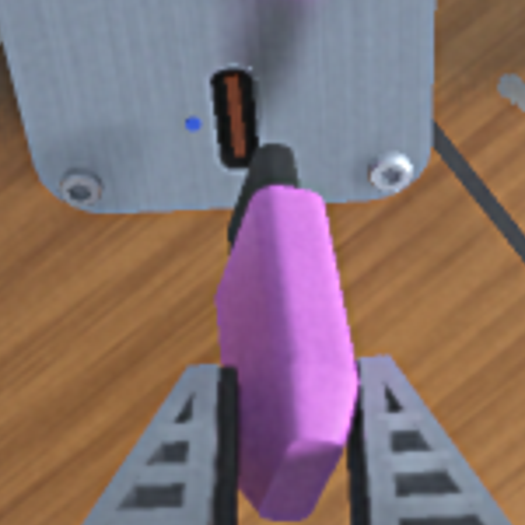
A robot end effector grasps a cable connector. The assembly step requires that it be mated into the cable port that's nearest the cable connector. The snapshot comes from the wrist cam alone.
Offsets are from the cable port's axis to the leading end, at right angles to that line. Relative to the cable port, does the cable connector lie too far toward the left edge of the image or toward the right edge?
It lies too far toward the right edge.
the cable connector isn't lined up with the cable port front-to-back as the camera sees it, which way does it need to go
forward, toward the camera
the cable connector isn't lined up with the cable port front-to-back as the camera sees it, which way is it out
back, away from the camera
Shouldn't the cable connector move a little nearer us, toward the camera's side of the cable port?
Yes
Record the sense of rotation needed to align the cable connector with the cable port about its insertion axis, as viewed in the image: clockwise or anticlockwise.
anticlockwise
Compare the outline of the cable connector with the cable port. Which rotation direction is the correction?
Counterclockwise
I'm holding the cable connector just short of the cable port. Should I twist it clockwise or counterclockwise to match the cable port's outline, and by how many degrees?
Counterclockwise, 20.1 degrees.
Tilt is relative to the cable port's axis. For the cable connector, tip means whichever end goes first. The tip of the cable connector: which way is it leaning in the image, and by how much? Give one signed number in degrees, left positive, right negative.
5.5°
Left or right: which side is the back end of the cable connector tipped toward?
Right
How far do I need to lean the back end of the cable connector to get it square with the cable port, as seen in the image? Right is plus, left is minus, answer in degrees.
-5.5°
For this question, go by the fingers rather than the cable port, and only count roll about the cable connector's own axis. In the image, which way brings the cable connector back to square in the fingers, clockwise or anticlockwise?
anticlockwise
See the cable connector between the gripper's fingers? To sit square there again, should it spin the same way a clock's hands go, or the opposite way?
It should spin the opposite way to a clock's hands, by 20.1°.
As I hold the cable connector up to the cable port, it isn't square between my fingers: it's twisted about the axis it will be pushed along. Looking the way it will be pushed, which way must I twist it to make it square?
Counterclockwise
